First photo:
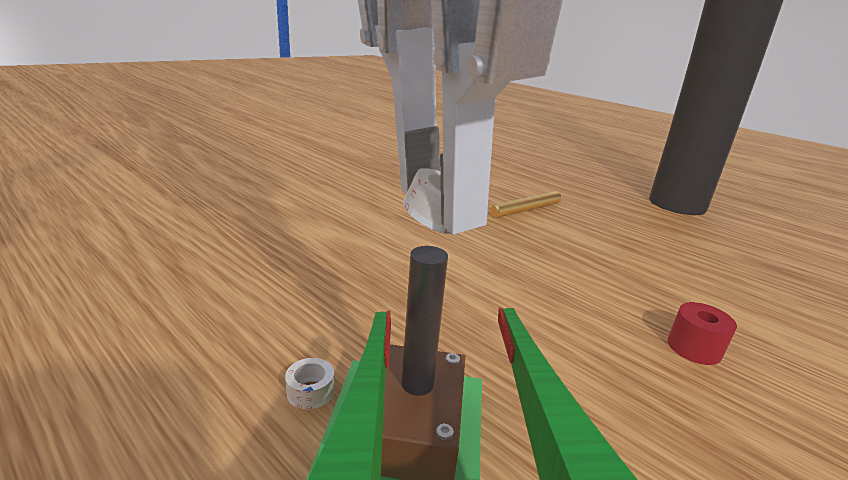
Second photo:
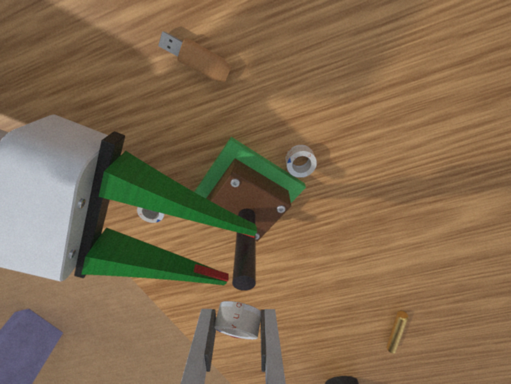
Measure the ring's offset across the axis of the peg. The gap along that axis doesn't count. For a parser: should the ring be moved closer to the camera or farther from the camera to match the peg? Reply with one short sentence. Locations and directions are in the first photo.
It should be moved farther from the camera.
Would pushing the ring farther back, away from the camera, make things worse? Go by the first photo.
No
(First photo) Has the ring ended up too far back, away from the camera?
No
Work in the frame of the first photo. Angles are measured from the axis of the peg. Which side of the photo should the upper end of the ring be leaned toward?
The left.
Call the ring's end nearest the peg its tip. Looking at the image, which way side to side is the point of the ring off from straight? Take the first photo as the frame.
Left
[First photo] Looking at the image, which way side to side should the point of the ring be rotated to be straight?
Right
